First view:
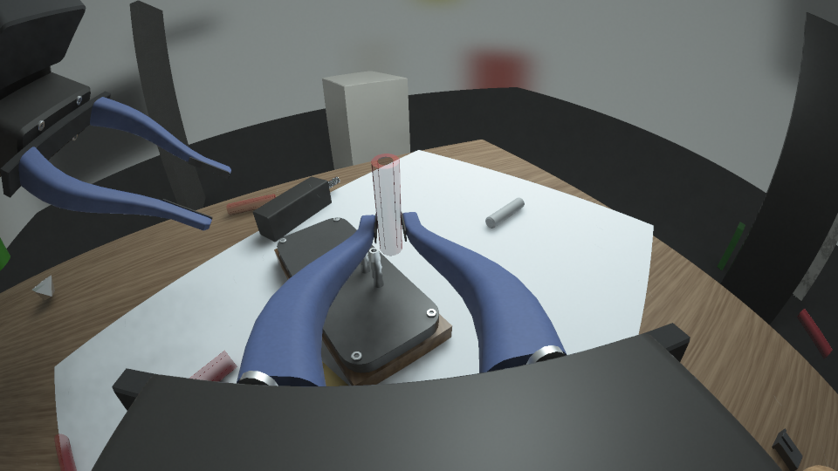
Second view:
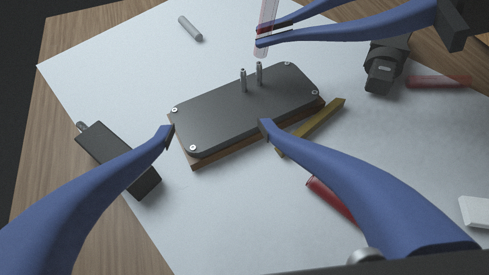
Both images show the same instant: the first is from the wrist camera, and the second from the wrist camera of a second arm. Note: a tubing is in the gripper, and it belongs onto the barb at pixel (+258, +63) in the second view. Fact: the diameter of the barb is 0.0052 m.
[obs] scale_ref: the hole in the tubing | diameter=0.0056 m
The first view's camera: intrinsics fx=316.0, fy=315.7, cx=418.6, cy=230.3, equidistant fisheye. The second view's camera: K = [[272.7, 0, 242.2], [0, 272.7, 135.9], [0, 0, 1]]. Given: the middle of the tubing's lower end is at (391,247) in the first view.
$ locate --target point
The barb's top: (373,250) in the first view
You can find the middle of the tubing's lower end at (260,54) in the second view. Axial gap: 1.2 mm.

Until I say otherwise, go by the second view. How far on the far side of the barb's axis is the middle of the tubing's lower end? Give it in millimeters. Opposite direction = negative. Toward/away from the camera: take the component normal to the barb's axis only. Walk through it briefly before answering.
The second view: leading end at (260,54), barb at (258,63)
The first view: leading end at (391,247), barb at (373,250)
Let g be the gap along the axis, d the offset away from the second view's camera, and s the offset to the right in the second view
s ≈ 1.0 mm
In the second view it looks 6.1 mm out along the axis: 0.76 g + 0.65 d = 6.1
In the first view it looks 7.8 mm across the axis (right is positive): 1.0 d - 0.05 s = 7.8
Solving: g = 1.3 mm, d = 7.8 mm
Answer: +7.8
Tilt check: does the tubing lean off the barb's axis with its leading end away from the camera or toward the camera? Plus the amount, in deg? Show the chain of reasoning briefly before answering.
If it were straight, the tubing would be seen about 51° from end-on
It's seen about 52° from end-on
Its upper end leans 52 - 51 = 1° away from the camera, so its leading end points toward the camera
Answer: Toward, 1°
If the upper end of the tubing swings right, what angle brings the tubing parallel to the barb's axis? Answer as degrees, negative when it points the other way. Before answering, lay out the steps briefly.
Leading end at (260,54)
30 mm back along its center line: (267,16)
If it were straight, that would be at (259,16)
The difference has a component of 8.3 px right
At about 1.56 px/mm, that's 8.3 / 1.56 = 5.3 mm
Its upper end leans asin(5.3 / 30) = 10° that way, so its leading end points left
Answer: -10
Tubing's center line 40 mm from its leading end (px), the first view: (386,173)
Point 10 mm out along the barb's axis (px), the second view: (258,51)
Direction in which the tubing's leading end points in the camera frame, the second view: [-0.11, 0.57, 0.82]
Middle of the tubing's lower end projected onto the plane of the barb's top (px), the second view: (260,55)
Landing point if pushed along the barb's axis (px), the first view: (391,249)
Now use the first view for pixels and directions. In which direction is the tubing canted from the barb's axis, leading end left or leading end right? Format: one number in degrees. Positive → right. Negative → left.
-1
